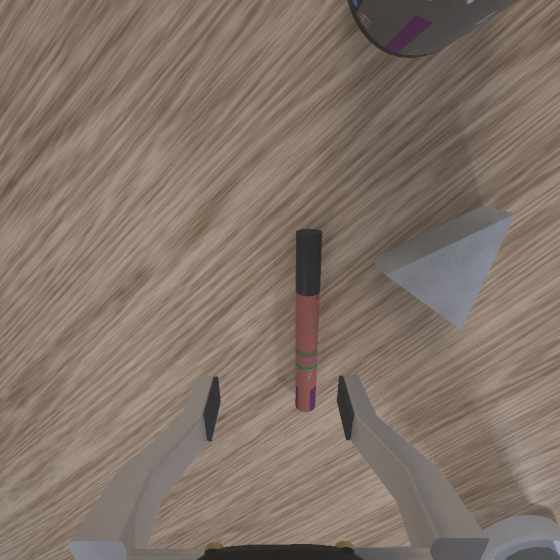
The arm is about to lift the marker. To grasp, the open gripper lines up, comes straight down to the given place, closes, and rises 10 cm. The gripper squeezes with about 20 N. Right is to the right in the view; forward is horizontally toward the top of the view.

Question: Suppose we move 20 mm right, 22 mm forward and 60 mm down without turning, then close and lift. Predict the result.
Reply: It's held firmly, and lifts cleanly.
